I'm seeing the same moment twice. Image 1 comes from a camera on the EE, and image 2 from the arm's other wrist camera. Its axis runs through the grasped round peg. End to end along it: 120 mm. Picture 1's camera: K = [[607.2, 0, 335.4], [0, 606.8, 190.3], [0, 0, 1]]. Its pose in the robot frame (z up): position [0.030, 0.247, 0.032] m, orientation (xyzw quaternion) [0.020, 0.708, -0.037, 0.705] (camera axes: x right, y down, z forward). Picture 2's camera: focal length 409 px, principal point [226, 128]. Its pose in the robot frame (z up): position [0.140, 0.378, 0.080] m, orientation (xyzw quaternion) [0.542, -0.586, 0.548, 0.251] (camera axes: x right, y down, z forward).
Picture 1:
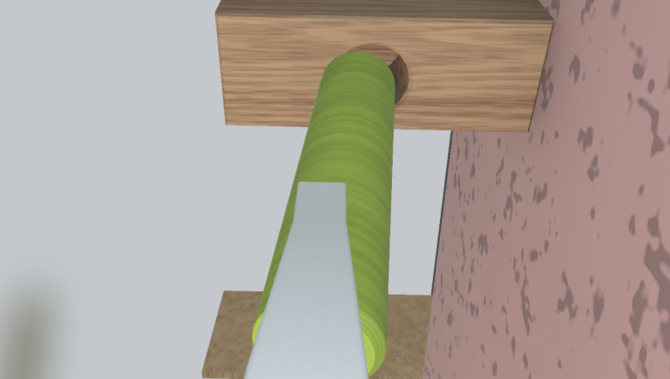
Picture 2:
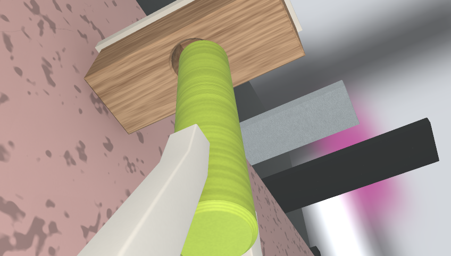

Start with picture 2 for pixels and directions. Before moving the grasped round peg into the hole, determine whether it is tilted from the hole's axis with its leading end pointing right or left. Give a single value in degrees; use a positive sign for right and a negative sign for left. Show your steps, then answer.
Leading end at [203, 62]
50 mm back along its center line: [206, 111]
If it were straight, that would be at [197, 114]
The difference has a component of 8.5 px right
At about 2.36 px/mm, that's 8.5 / 2.36 = 3.6 mm
Its back end leans asin(3.6 / 50) = 4° that way, so its leading end points left
Answer: -4
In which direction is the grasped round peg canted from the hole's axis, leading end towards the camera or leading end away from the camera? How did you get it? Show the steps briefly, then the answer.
If it were straight, the grasped round peg would be seen about 26° from end-on
It's seen about 24° from end-on
Its back end leans 26 - 24 = 2° towards the camera, so its leading end points away from the camera
Answer: away
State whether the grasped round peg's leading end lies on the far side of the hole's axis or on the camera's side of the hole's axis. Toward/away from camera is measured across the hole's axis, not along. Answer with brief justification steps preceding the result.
Picture 2: leading end at [203, 62], hole at [195, 63]
Picture 1: leading end at [358, 84], hole at [372, 81]
Let g be the gap along the axis, d the offset away from picture 2's camera, and s the offset to the right in picture 2
s ≈ 4.2 mm
In picture 2 it looks -1.3 mm out along the axis: 0.45 g + 0.89 d - 0.02 s = -1.3
In picture 1 it looks 0.6 mm out along the axis: 0.43 g - 0.64 d - 0.64 s = 0.6
Solving: g = 3.2 mm, d = -3.0 mm
Answer: camera's side
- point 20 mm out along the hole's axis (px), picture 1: [374, 107]
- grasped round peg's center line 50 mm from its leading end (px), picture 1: [346, 159]
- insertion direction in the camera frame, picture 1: [0.01, -0.58, 0.82]
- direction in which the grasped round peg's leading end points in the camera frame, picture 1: [0.09, -0.57, 0.82]
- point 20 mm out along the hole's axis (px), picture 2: [192, 81]
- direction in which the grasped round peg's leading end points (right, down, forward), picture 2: [-0.07, -0.55, 0.83]
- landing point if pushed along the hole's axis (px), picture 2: [204, 59]
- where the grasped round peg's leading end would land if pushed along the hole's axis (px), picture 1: [358, 80]
